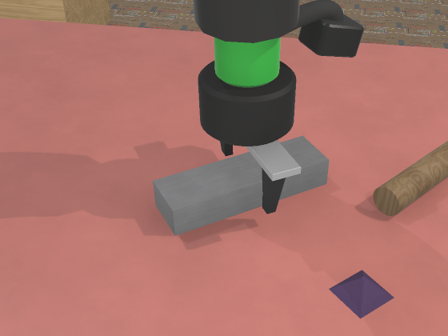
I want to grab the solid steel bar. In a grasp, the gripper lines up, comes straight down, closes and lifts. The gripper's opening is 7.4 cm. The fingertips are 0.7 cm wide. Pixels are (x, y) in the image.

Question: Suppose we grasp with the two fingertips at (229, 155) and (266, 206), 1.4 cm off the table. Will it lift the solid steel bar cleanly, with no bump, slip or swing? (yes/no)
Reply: yes
